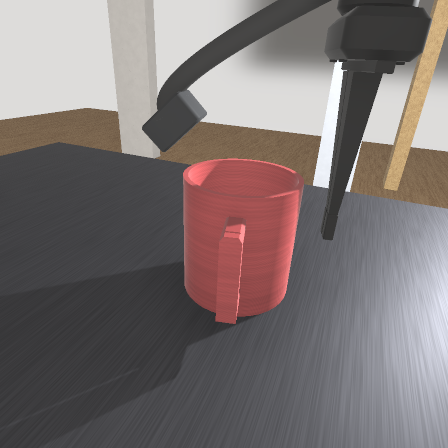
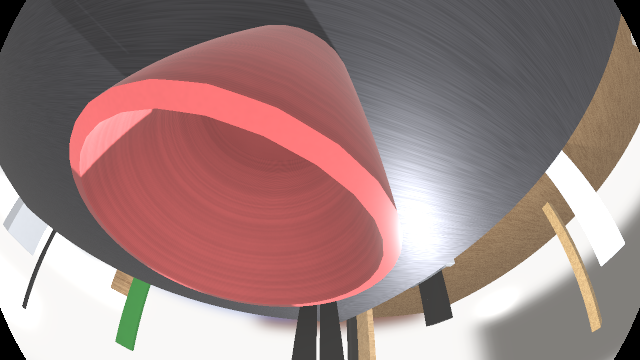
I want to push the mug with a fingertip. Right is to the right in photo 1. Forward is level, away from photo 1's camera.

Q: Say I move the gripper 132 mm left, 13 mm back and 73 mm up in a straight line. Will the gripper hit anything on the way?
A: Yes
